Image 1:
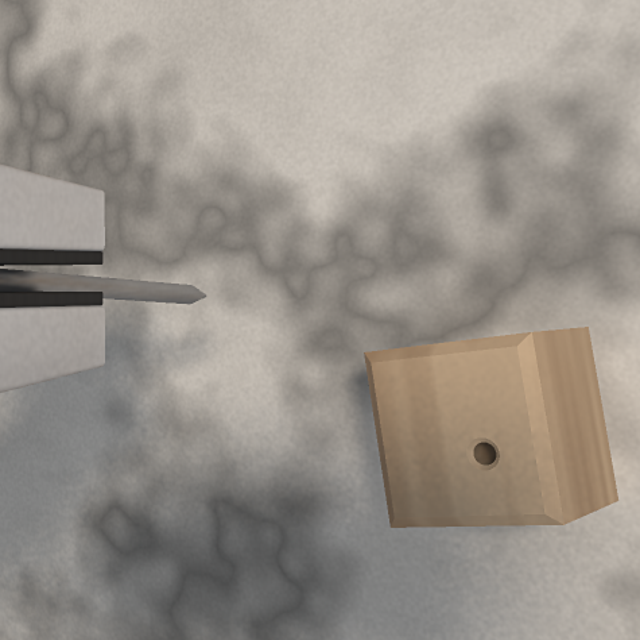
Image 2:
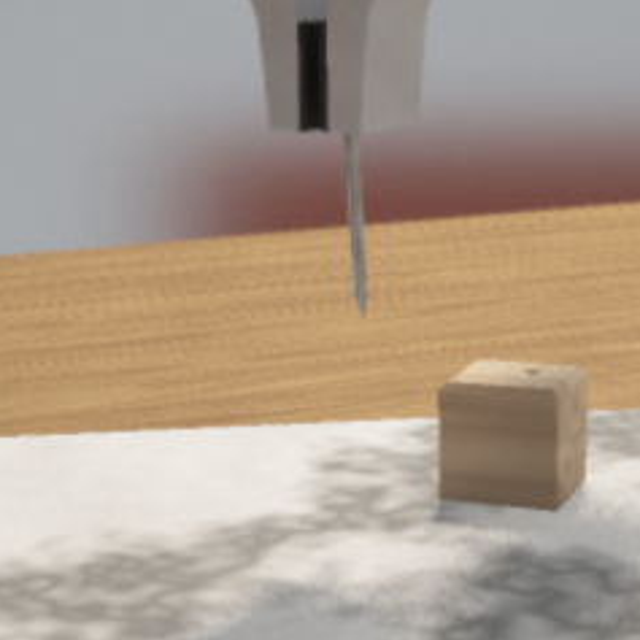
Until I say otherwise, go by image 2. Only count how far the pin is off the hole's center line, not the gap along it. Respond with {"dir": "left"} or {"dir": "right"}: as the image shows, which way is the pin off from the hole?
{"dir": "left"}
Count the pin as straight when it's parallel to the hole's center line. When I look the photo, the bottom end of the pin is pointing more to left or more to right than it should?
right
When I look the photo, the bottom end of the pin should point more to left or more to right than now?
left
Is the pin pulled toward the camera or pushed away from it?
pulled
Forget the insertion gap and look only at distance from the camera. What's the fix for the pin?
Move it away from the camera.
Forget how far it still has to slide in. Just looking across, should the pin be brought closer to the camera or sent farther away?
farther away
